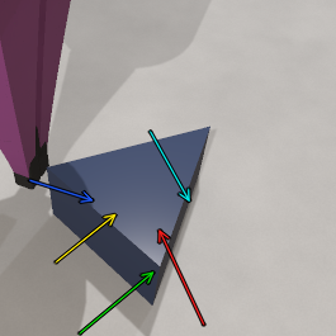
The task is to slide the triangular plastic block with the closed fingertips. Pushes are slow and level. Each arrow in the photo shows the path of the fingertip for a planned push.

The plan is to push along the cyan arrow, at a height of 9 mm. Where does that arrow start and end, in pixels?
From [150, 131] to [188, 200]

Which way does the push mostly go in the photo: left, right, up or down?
down

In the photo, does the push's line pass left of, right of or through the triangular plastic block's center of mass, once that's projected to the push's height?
Right of it

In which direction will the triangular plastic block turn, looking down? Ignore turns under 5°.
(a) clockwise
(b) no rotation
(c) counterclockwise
a
